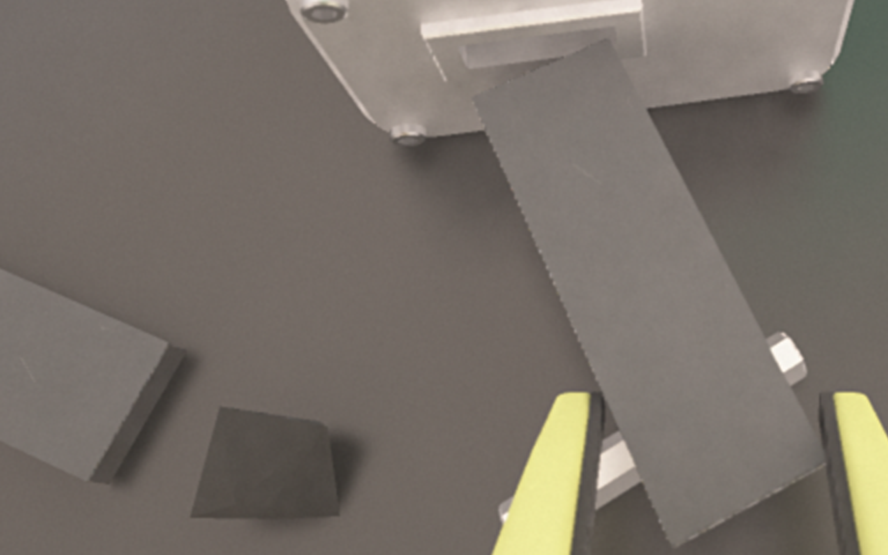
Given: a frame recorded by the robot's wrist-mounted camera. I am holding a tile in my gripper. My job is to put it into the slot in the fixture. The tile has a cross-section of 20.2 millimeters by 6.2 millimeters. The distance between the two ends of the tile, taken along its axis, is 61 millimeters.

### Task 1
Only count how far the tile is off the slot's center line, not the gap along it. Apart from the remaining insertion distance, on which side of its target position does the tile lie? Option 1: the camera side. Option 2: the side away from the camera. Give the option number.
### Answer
2
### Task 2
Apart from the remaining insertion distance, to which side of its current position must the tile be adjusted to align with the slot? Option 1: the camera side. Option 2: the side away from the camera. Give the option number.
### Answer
1
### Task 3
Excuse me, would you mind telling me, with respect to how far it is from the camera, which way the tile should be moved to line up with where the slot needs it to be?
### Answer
Nearer the camera
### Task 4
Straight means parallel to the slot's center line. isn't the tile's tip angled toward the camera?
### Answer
no
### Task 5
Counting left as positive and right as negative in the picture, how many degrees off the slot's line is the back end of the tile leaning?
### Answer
-18°
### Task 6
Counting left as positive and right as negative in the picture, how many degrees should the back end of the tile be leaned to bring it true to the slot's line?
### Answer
18°
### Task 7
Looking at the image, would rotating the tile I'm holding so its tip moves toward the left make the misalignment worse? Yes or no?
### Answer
Yes
